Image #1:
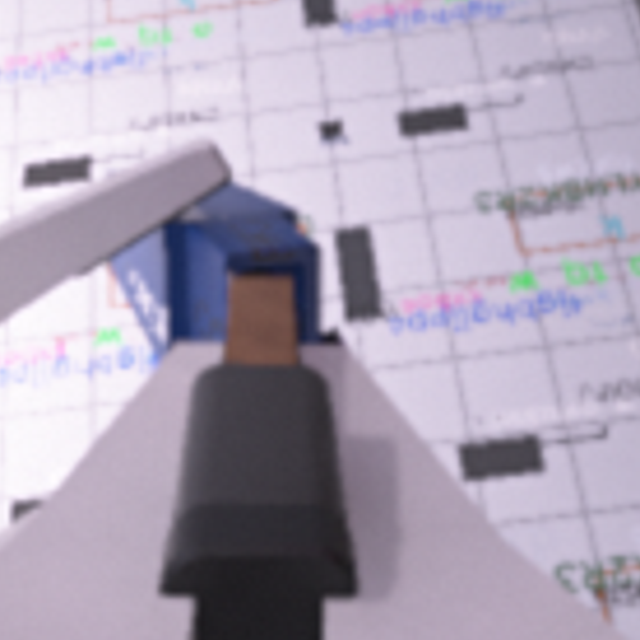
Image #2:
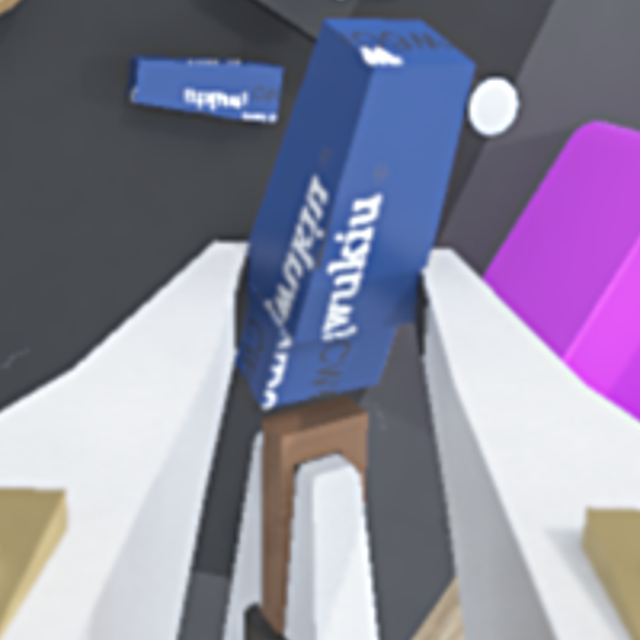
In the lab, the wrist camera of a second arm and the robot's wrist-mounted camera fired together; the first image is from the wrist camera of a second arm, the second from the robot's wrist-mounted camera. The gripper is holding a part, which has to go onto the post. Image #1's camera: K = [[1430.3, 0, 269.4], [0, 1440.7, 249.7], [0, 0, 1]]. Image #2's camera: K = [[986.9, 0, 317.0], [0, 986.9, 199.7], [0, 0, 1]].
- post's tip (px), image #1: [261, 347]
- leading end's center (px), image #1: [274, 335]
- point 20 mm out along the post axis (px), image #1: [261, 298]
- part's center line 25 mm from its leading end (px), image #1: [214, 277]
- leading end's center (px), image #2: [305, 370]
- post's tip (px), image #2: [315, 415]
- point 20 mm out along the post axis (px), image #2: [318, 303]
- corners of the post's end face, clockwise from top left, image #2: [261, 418], [345, 395], [368, 412], [282, 437]
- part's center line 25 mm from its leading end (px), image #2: [339, 248]
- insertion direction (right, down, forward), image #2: [-0.02, 0.96, 0.27]
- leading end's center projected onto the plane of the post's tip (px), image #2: [304, 412]
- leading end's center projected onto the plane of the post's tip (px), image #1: [275, 356]
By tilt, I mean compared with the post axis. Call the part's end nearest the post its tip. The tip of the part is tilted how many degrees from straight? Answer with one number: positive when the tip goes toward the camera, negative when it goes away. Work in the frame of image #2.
-16°
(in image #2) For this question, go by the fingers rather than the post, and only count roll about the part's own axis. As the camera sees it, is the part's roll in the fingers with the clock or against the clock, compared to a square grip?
against the clock
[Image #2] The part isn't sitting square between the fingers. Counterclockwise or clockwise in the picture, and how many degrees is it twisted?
Counterclockwise, 30°
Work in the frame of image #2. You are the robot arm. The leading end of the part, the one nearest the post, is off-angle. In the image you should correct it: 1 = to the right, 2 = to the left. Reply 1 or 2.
1
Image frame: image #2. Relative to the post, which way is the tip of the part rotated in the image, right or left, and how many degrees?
Left, 11 degrees
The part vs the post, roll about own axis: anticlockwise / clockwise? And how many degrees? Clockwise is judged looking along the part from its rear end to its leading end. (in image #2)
clockwise, 2°
